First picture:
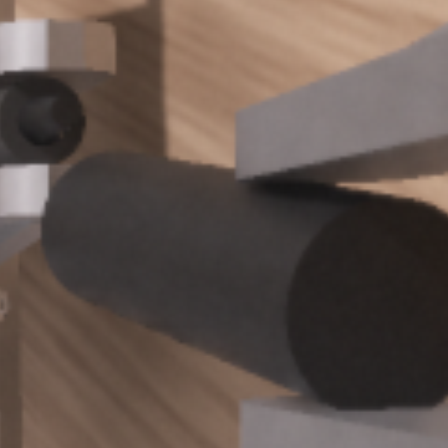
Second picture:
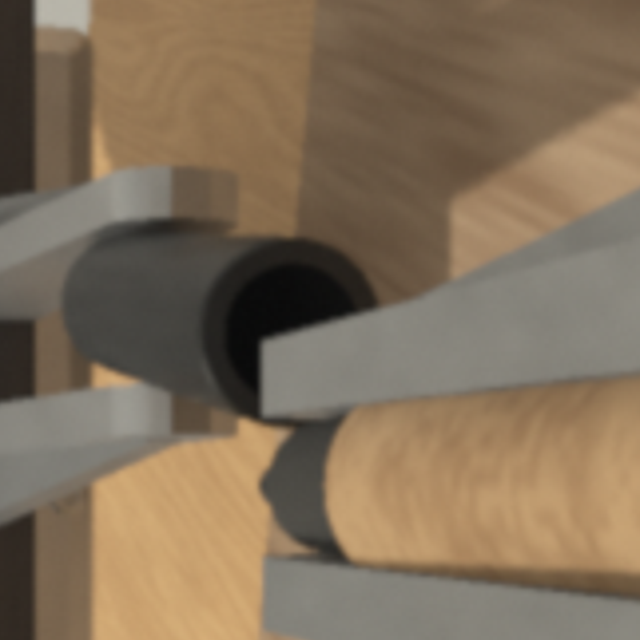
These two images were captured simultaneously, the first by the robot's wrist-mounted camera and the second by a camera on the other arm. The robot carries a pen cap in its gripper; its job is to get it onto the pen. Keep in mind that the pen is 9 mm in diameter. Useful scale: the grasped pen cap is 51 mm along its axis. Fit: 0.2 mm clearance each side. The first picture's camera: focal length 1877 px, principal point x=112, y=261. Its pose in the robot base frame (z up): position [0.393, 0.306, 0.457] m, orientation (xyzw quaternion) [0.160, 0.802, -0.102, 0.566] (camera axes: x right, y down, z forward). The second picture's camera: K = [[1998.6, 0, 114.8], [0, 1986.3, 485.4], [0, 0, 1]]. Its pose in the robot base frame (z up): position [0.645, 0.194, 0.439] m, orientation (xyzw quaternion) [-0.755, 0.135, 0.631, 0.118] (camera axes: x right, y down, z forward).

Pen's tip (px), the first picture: x=66, y=110
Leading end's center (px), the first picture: x=114, y=228
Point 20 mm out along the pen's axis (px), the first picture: x=129, y=84
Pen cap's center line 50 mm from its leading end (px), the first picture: x=384, y=308
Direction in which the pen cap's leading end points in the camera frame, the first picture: [-0.31, -0.11, 0.95]
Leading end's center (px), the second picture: x=292, y=333
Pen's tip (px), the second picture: x=278, y=485
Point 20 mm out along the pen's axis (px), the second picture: x=187, y=485
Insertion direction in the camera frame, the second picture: [0.26, 0.00, -0.97]
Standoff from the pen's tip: 5.0 mm
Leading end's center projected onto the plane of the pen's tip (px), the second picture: x=319, y=328
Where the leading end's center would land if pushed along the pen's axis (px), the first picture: x=99, y=230

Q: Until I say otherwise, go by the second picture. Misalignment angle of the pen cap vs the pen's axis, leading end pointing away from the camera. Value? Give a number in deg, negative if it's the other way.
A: -4

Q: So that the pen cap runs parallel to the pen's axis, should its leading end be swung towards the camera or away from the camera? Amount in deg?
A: Away, 4°

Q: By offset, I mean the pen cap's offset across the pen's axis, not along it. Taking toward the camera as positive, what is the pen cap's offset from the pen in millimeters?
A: -3.9 mm

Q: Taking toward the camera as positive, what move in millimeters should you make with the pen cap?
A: 3.9 mm

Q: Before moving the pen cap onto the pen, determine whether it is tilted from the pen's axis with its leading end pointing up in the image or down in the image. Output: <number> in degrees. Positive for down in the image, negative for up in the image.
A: +7

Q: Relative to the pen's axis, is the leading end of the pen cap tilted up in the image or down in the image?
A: Down
